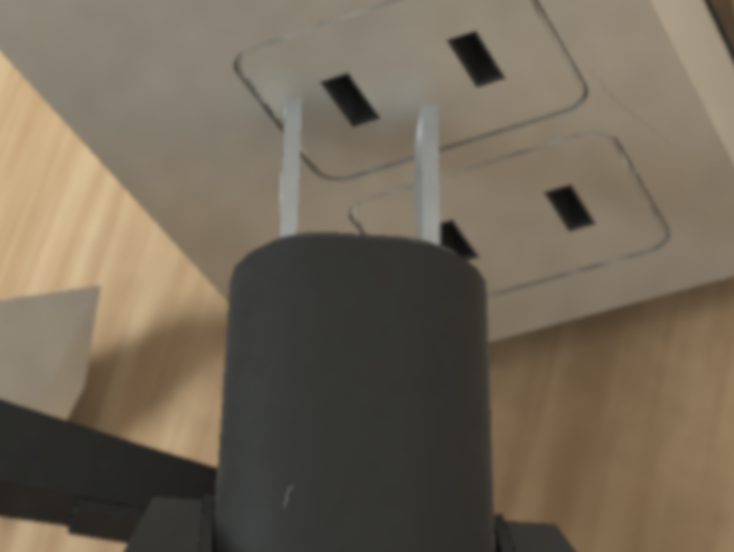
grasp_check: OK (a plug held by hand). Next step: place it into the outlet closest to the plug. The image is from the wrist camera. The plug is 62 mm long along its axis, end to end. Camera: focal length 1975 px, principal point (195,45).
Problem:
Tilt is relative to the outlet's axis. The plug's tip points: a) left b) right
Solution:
b
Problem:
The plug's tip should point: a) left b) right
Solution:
a
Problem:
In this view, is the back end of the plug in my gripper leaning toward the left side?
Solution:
Yes
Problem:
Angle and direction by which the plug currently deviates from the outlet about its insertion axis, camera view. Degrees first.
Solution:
28.0° clockwise
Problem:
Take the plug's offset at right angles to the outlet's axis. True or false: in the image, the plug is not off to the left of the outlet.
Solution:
False
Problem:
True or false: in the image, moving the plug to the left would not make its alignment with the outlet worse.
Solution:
False
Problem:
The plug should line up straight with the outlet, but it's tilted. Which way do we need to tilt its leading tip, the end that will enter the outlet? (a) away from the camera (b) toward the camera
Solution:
a
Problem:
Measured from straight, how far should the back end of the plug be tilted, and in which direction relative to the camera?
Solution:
1.5°, toward the camera
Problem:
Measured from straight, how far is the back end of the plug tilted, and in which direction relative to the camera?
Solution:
1.5°, away from the camera
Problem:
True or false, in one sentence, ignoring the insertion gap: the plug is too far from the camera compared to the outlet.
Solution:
True, it is too far from the camera.
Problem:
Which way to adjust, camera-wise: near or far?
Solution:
Near.
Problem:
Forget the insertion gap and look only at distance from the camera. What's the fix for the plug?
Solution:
Move it toward the camera.
